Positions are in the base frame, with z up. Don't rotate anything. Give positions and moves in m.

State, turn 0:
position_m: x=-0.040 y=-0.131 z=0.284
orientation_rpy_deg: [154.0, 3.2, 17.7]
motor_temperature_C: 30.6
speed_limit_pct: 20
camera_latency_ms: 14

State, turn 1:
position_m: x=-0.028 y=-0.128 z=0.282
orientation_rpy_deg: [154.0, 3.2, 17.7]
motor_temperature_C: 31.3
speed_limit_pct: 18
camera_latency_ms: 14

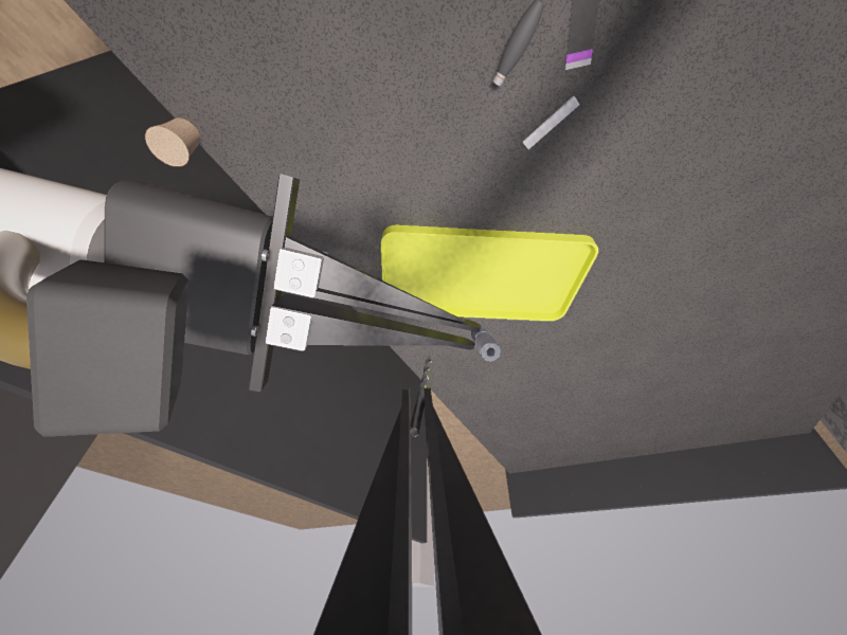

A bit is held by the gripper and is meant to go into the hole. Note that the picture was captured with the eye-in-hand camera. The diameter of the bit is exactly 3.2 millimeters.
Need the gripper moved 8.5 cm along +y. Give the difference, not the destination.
x=0.000 y=0.085 z=0.000

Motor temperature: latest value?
31.3 C

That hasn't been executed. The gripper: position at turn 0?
x=-0.040 y=-0.131 z=0.284
